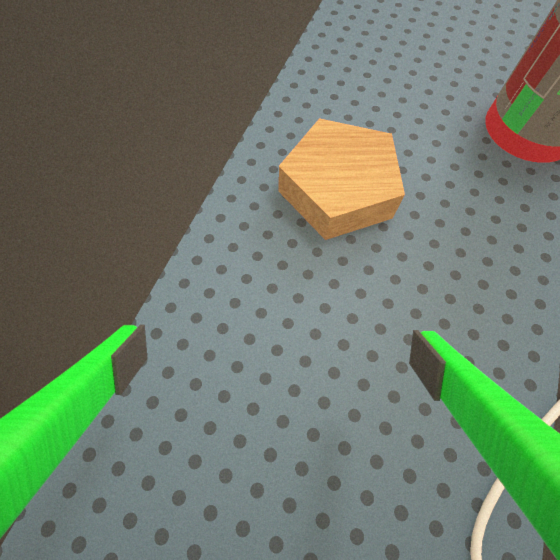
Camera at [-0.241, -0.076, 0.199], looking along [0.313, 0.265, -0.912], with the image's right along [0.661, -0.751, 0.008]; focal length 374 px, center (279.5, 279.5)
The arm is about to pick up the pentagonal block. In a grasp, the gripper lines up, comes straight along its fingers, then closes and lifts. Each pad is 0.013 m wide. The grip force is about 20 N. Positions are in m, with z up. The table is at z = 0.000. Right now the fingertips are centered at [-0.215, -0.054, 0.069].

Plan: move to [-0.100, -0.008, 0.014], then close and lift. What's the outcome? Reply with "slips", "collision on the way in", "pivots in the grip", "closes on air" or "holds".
holds

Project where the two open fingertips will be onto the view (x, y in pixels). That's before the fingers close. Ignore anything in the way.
[268, 179] and [420, 182]

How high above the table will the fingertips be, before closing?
0.014 m

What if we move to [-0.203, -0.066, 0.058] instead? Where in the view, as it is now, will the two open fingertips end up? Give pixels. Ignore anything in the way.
[201, 345] and [446, 350]

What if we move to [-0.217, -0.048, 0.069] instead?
[130, 334] and [392, 339]

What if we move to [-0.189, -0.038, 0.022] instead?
[195, 306] and [382, 309]

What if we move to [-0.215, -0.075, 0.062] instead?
[190, 384] and [453, 389]

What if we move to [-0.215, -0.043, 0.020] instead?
[163, 352] and [358, 356]

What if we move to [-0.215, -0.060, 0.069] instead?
[156, 351] and [423, 356]
